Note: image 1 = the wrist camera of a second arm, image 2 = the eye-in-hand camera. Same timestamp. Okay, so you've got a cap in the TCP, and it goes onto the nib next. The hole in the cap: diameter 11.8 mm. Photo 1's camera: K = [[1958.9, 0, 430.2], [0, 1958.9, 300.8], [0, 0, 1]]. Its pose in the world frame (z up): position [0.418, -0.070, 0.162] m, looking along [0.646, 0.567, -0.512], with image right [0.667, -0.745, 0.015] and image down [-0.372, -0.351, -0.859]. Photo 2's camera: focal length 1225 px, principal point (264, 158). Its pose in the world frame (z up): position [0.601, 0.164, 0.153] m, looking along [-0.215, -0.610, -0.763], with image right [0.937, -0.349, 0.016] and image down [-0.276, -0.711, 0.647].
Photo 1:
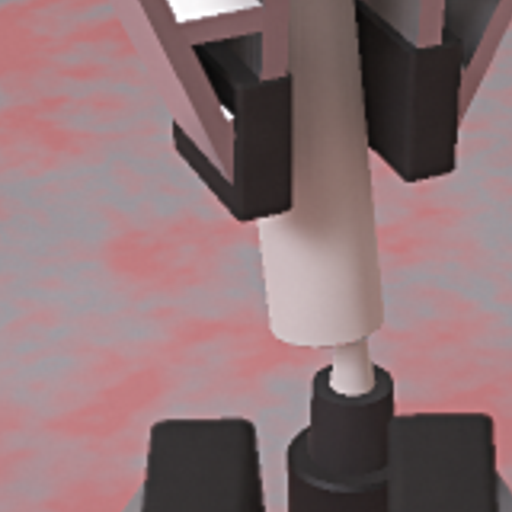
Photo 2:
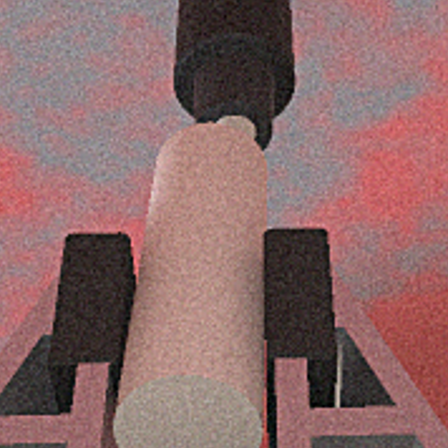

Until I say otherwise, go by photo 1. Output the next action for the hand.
Swing the cap's rear end 5° right and 7° towards the camera, pivoting on its leading end. Shift the cap 0.0029 m right. Then slide it straight on.
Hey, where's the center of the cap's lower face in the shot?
(328, 324)
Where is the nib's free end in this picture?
(352, 336)
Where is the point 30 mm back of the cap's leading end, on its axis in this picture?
(302, 87)
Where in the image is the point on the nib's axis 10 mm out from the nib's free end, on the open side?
(351, 265)
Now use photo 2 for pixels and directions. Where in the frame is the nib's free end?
(234, 165)
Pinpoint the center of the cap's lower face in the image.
(211, 169)
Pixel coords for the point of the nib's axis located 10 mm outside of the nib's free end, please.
(233, 220)
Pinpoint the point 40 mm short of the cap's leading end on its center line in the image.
(191, 390)
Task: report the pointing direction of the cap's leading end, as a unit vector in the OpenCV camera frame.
[0.01, -0.52, 0.85]
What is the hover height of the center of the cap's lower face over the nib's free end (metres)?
0.0019 m
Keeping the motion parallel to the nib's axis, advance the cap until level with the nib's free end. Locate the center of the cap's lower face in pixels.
(212, 159)
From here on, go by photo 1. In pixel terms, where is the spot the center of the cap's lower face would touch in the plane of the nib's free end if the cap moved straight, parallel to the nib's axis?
(328, 337)
